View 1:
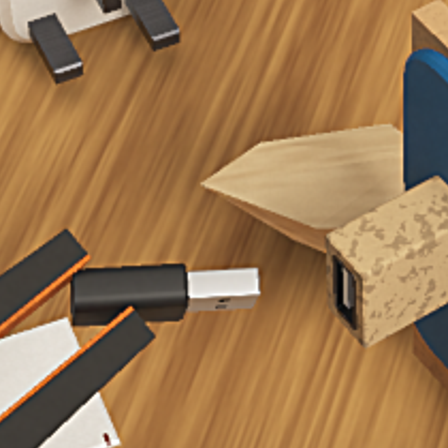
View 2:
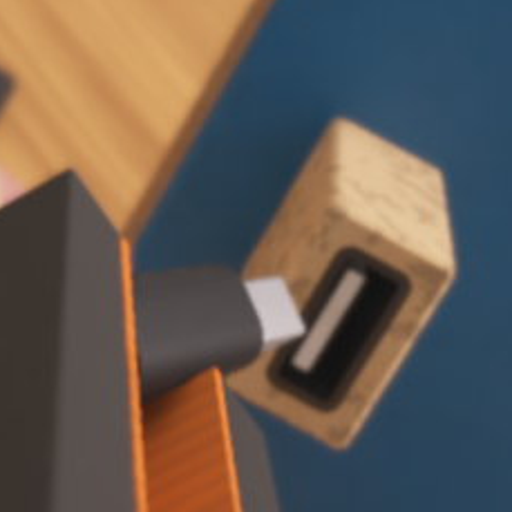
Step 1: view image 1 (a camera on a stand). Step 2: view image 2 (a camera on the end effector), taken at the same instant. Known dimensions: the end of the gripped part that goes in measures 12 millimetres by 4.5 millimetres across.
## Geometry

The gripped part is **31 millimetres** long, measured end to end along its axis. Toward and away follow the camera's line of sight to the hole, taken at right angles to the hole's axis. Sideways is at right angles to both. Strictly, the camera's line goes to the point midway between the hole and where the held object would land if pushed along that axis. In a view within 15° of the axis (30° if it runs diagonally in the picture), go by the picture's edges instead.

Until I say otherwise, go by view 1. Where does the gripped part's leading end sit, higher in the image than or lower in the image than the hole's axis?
higher

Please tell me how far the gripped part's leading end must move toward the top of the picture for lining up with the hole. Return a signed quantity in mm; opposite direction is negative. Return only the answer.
-7.7

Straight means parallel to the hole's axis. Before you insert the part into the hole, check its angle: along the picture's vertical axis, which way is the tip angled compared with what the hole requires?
Down

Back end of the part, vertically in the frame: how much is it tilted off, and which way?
25°, up

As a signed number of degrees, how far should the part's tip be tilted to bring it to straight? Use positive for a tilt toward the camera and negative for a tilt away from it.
-12°

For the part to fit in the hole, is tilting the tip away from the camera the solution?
Yes

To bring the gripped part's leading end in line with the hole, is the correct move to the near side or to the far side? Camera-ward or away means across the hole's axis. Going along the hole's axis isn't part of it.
near side

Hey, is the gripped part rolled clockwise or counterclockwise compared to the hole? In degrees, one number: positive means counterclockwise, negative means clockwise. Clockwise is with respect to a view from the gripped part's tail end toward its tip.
-31

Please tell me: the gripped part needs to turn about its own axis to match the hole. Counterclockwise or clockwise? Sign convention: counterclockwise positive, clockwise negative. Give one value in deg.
31
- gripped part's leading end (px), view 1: (255, 288)
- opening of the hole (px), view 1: (344, 292)
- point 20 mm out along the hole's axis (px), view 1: (244, 347)
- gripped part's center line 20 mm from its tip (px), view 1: (136, 294)
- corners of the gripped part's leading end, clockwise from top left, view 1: (258, 267), (260, 294), (252, 308), (250, 282)
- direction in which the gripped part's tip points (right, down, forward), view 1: [0.99, -0.03, 0.13]
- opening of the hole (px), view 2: (337, 330)
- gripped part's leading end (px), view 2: (227, 334)
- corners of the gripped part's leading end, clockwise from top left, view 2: (152, 337), (281, 275), (306, 332), (175, 393)
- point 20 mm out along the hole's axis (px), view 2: (335, 451)
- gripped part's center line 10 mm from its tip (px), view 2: (169, 347)
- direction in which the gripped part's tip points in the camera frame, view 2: [0.50, 0.12, 0.86]
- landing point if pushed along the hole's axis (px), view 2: (237, 273)
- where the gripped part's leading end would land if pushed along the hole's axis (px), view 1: (313, 257)

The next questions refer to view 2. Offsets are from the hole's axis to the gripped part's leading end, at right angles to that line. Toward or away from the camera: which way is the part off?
Toward the camera

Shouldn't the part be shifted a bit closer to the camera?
No
